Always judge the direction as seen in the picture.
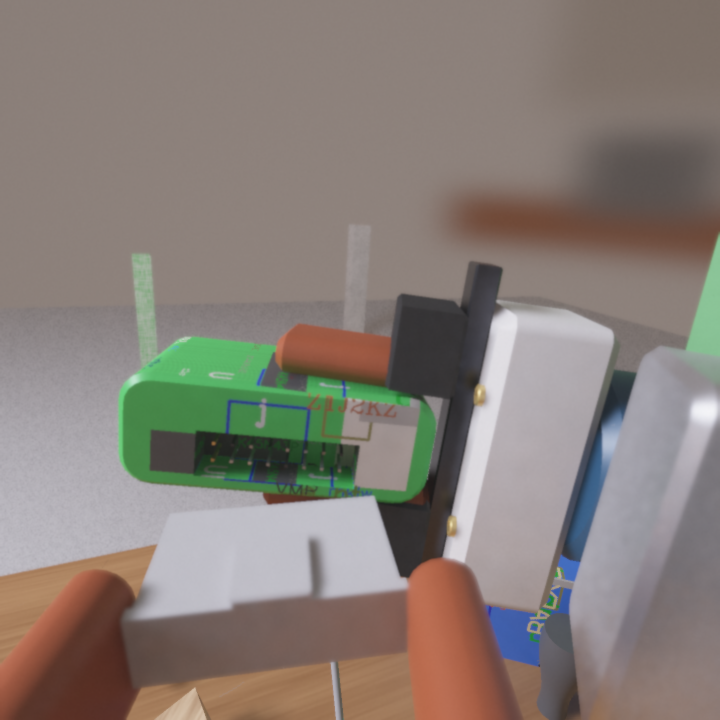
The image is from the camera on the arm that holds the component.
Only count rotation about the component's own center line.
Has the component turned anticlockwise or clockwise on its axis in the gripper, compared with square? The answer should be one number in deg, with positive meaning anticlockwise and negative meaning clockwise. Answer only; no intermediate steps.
-1.9
